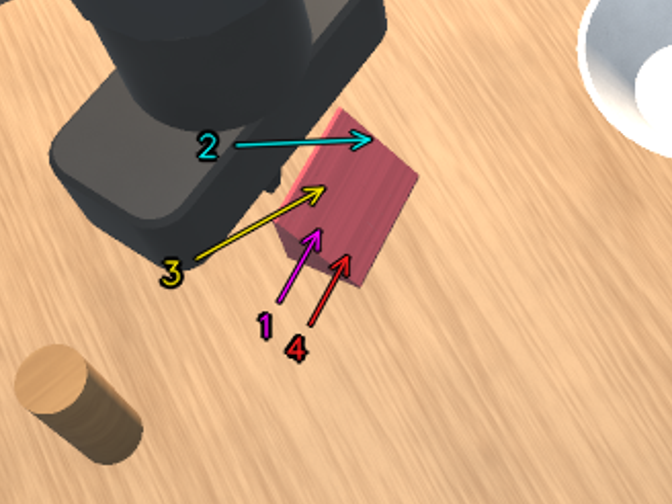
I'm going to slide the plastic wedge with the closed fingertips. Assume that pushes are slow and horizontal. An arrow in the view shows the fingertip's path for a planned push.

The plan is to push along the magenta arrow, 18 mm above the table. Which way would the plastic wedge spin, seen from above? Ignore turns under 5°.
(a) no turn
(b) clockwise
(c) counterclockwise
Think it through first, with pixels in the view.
The push goes from (279, 301) to (318, 231).
In the view, it goes mostly up.
The center of mass is at (340, 199). Projected to the push's height, it's at (339, 195).
The push's line passes through the center of mass.
Pushing up, through the center of mass, slides it with almost no turn.
Answer: a
